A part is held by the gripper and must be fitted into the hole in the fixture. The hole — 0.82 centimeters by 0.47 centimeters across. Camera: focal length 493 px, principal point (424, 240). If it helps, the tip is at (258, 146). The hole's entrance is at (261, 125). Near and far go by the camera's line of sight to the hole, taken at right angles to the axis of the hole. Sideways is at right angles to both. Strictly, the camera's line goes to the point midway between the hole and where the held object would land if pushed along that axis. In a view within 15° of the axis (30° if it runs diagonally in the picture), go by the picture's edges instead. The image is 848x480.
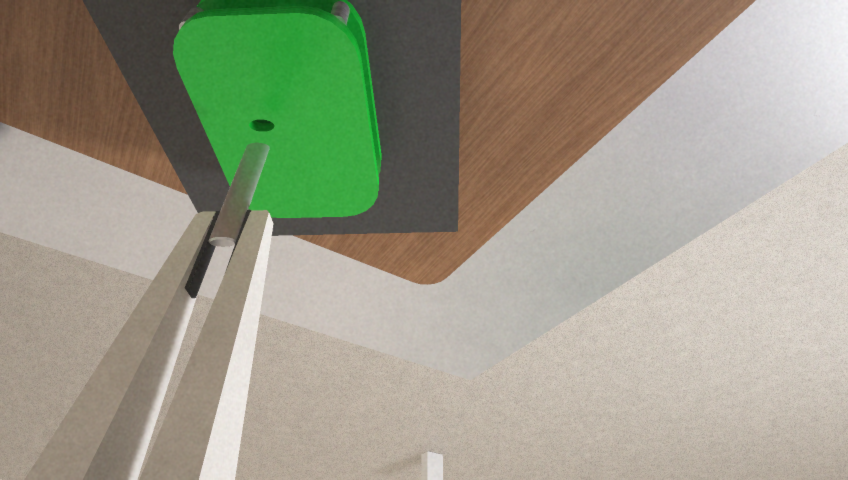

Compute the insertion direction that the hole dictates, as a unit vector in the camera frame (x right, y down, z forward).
[0.01, -0.75, 0.67]

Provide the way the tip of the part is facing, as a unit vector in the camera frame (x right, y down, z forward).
[0.01, -0.75, 0.67]

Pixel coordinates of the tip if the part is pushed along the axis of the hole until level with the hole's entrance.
(266, 126)

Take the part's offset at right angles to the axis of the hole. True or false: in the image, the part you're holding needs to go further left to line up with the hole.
True

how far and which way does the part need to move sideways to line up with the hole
1 mm left

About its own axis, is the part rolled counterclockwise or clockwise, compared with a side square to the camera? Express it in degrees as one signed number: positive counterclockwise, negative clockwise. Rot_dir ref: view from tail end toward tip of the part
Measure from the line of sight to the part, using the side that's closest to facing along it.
31
